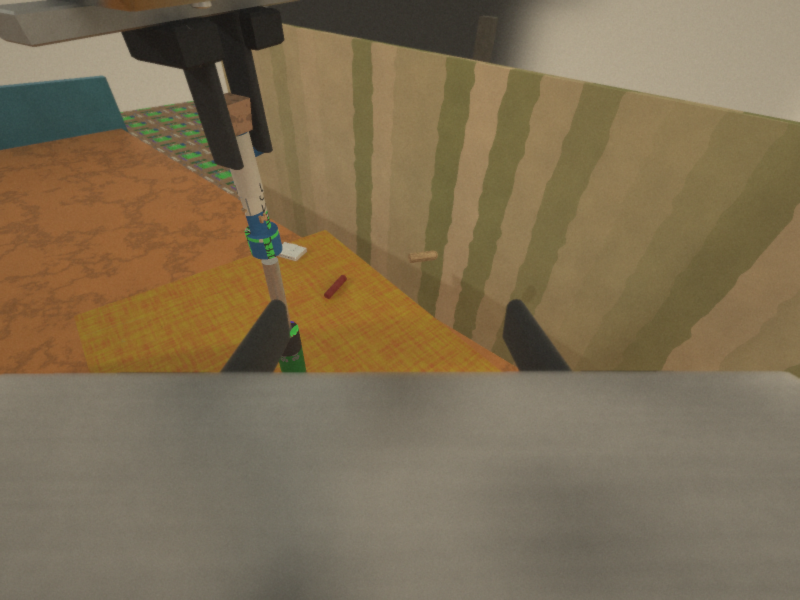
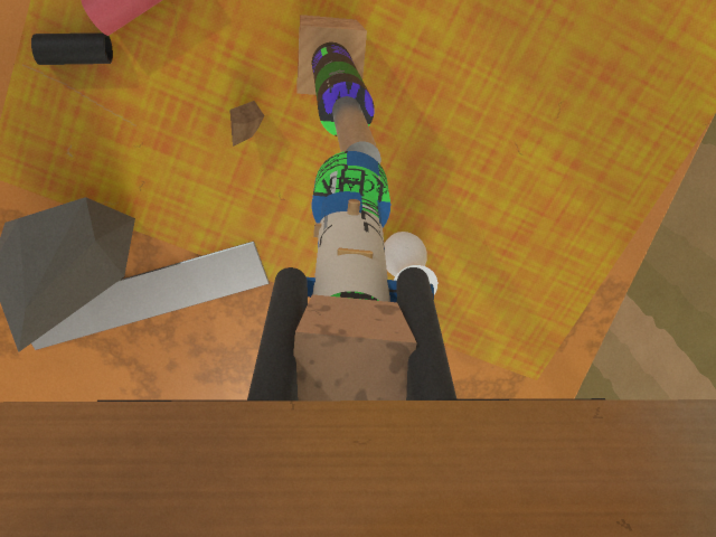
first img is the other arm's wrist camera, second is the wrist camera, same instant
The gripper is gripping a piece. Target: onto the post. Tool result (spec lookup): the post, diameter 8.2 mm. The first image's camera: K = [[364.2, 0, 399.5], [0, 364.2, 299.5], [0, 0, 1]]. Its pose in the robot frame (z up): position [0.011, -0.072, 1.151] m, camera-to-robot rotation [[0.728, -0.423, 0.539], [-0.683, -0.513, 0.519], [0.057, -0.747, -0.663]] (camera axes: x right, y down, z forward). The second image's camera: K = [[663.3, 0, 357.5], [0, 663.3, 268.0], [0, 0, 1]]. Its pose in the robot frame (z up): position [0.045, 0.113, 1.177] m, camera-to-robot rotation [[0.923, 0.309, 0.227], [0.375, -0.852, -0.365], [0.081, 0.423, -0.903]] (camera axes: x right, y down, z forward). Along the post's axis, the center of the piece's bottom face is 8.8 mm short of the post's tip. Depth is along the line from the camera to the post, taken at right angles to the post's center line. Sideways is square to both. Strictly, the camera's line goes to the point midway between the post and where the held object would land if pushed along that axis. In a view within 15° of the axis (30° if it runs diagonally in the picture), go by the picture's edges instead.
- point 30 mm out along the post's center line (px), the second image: (376, 207)
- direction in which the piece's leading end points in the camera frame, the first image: [-0.04, 0.70, 0.71]
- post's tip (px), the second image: (361, 160)
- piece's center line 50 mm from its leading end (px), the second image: (351, 303)
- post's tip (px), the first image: (269, 260)
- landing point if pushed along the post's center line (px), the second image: (348, 173)
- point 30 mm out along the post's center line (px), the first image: (257, 206)
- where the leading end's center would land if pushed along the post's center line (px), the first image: (270, 264)
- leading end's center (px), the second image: (351, 186)
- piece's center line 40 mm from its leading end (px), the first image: (245, 172)

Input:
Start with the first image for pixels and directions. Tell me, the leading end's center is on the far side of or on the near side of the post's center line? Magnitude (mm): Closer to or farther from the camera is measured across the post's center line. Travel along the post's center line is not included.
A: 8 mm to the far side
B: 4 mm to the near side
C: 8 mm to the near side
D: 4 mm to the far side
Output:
B

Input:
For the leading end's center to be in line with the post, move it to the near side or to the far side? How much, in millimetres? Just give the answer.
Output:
far side, 4 mm

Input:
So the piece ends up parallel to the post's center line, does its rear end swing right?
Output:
yes

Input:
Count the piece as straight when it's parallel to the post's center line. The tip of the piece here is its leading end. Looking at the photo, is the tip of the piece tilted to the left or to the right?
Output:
To the right.

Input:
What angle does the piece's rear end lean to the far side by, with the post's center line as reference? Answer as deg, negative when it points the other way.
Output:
-3.3

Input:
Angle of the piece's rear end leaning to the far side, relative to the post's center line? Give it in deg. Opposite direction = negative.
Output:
-3.3
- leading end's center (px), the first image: (267, 250)

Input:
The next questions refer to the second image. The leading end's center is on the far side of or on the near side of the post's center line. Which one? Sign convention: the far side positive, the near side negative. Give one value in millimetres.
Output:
2

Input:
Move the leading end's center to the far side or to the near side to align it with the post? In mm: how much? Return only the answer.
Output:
near side, 2 mm

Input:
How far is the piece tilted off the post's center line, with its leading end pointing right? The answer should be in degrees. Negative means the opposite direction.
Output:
4.1

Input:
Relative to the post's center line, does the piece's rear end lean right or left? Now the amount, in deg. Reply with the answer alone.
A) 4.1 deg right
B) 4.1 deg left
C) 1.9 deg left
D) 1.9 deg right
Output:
B
